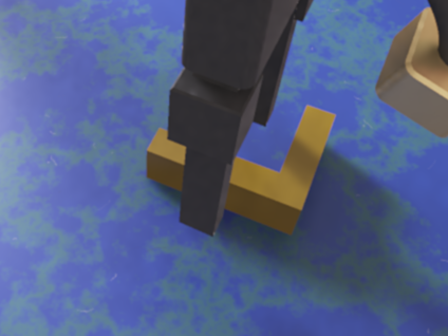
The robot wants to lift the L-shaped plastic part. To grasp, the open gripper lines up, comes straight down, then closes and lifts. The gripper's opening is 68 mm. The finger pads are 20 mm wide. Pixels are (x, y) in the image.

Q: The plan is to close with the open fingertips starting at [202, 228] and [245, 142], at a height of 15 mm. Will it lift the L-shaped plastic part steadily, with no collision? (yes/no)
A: yes
